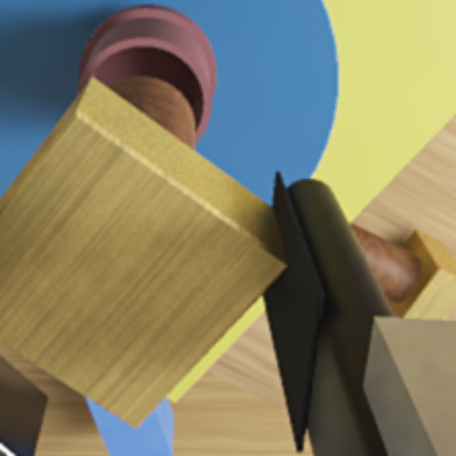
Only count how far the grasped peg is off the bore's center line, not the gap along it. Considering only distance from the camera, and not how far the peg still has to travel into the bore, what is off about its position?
It is too far from the camera

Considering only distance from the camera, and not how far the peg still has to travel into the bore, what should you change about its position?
Move it closer to the camera
